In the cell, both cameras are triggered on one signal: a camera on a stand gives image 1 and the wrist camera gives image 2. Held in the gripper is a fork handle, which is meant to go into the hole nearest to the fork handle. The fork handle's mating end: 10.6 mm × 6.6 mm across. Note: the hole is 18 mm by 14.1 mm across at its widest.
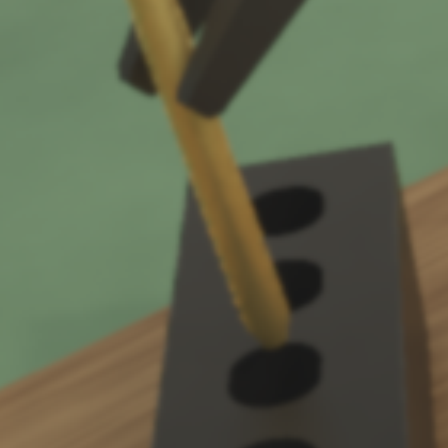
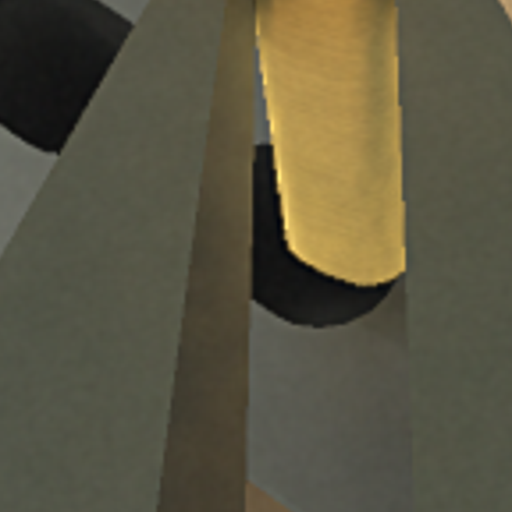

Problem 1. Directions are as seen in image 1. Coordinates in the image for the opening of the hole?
(275, 374)

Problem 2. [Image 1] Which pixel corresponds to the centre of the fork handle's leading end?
(272, 336)

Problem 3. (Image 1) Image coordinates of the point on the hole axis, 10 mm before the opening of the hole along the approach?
(262, 315)

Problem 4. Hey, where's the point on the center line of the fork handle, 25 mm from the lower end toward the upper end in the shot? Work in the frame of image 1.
(221, 195)

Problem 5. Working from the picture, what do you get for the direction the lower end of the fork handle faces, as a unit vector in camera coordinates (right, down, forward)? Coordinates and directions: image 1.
[0.28, 0.88, 0.39]

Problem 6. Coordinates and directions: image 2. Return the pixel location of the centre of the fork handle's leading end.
(352, 258)

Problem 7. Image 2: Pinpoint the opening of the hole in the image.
(301, 232)

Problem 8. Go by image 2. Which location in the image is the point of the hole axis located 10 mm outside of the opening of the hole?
(291, 193)

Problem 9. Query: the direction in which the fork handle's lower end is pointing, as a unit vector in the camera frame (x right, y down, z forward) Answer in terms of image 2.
[0.05, 0.55, 0.83]

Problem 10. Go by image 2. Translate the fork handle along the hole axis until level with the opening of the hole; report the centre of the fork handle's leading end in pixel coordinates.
(354, 269)

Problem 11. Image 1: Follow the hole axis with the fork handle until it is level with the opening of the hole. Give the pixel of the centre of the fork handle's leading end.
(276, 354)

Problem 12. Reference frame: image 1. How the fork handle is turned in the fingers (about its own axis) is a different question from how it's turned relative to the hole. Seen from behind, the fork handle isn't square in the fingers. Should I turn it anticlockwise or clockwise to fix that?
anticlockwise

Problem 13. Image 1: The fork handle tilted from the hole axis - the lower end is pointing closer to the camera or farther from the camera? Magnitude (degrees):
2° farther

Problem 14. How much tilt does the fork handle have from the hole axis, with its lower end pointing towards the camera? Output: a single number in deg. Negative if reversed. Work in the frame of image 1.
-2

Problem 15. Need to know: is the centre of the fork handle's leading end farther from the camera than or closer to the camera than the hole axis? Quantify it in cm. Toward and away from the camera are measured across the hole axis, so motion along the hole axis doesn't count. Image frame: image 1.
0.55 cm farther

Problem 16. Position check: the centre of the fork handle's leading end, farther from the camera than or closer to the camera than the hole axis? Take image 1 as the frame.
Farther

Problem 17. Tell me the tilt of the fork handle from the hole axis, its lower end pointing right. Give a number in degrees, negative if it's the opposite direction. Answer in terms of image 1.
7

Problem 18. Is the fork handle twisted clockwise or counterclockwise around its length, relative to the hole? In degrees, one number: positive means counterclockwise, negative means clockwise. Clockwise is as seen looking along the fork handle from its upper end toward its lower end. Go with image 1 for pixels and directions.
15

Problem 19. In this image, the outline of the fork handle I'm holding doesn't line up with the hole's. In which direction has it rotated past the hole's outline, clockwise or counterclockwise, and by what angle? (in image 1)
Counterclockwise, 15°.

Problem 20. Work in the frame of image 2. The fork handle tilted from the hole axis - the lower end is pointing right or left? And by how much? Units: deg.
3° left
